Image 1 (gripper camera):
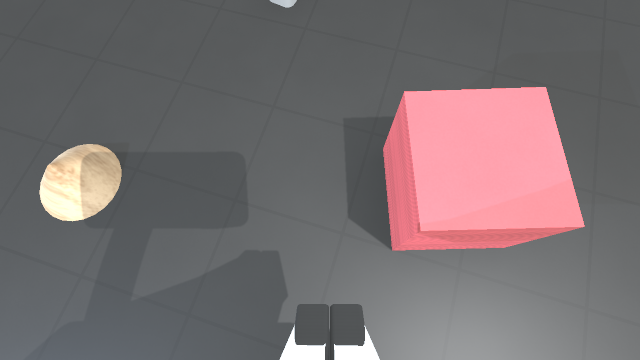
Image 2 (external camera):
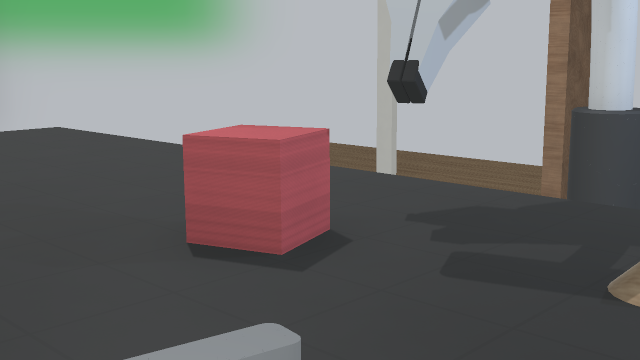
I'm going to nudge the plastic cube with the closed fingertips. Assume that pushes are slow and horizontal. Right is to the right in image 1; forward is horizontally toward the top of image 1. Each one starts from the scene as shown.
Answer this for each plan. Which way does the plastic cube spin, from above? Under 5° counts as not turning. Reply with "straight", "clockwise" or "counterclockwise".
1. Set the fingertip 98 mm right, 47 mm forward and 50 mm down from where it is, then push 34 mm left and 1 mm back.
clockwise
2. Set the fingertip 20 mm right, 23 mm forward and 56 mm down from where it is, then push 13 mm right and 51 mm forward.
clockwise
